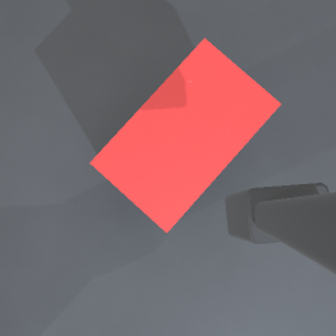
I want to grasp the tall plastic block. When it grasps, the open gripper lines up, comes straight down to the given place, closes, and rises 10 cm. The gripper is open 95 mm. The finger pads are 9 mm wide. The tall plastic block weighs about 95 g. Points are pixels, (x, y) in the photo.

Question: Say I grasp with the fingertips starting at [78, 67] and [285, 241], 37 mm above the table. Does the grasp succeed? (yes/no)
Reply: yes
